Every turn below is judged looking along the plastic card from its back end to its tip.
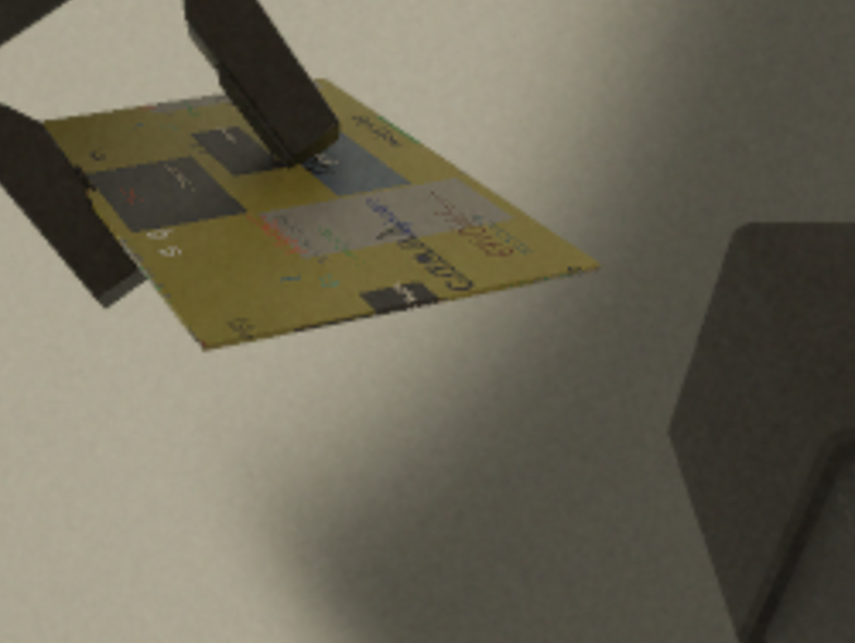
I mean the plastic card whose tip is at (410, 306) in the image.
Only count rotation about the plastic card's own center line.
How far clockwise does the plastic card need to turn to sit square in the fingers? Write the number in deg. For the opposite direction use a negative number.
29
